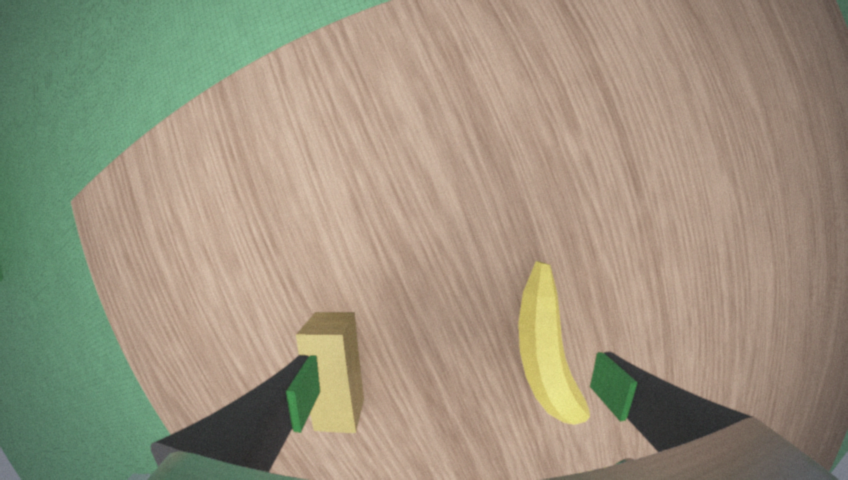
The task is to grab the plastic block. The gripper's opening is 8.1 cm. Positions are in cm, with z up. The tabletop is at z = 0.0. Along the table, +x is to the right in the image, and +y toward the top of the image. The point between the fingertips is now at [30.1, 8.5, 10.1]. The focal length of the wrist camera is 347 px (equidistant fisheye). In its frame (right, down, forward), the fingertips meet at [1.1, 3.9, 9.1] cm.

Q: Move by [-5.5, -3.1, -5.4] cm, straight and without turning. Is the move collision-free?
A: Yes.

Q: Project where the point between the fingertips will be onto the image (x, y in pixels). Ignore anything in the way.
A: [326, 376]
